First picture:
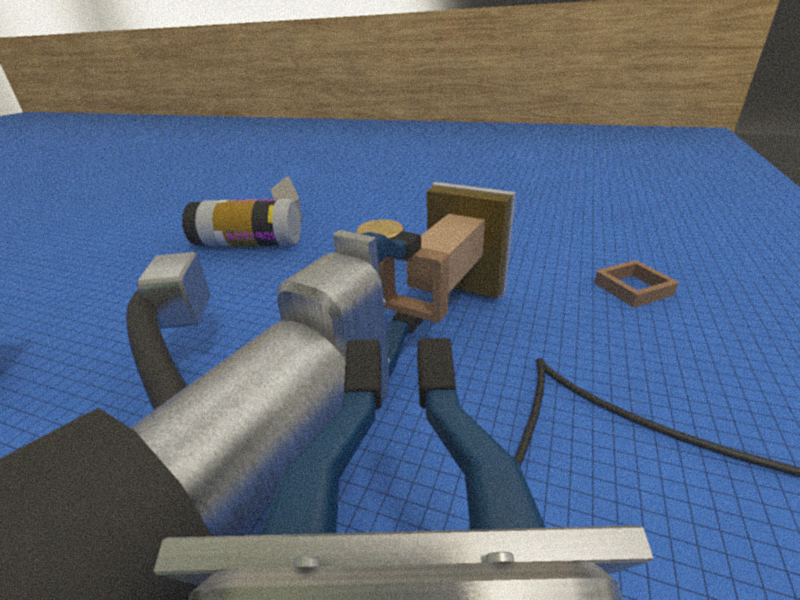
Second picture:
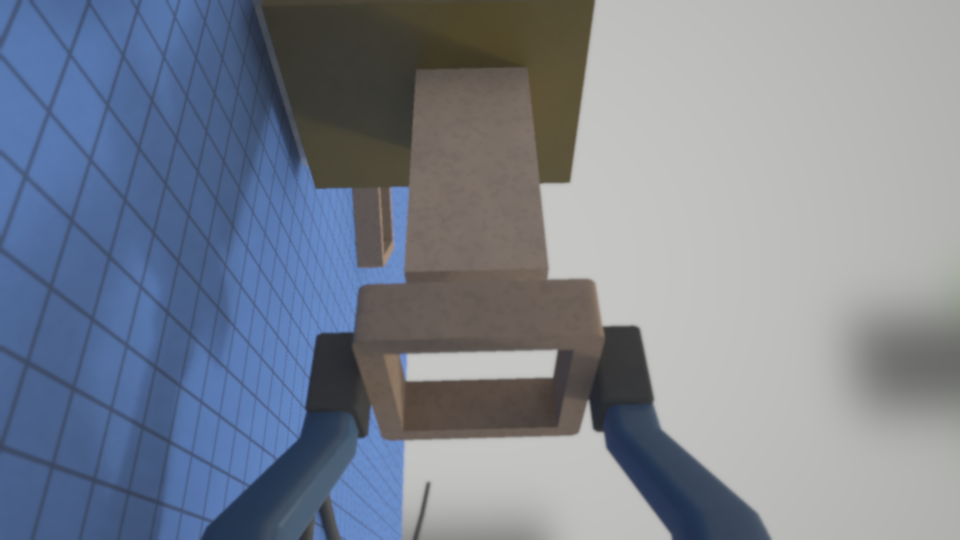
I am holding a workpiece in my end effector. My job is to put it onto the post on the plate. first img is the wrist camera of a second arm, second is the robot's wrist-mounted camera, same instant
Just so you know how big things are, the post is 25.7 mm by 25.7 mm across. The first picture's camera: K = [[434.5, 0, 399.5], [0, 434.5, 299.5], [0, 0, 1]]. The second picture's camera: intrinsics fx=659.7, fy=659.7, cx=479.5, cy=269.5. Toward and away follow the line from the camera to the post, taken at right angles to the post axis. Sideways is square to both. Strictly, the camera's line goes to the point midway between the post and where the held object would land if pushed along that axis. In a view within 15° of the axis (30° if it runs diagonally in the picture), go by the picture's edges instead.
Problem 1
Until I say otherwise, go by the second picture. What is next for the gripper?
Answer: It's lined up and straight, so push it straight on.
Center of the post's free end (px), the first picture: [425, 272]
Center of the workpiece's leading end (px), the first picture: [417, 277]
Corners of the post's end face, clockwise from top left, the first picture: [405, 247], [446, 256], [445, 296], [407, 286]
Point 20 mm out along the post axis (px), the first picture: [409, 287]
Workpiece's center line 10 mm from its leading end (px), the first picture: [409, 285]
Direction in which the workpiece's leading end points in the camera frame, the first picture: [0.49, -0.48, 0.73]
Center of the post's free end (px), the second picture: [477, 310]
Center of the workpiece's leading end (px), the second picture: [478, 341]
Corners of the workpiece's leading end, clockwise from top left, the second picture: [356, 283], [597, 276], [572, 386], [386, 391]
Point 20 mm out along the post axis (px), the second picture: [479, 406]
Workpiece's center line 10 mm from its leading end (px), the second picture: [479, 391]
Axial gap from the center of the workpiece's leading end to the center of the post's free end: 7.7 mm
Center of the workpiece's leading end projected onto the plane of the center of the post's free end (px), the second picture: [477, 306]
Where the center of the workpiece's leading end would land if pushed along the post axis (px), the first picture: [423, 271]

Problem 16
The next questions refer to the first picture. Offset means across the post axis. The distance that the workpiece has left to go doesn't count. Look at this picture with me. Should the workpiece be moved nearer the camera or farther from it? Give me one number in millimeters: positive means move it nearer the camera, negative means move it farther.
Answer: +0.8 mm

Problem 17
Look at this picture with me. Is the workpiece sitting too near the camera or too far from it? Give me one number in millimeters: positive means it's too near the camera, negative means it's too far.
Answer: -0.8 mm
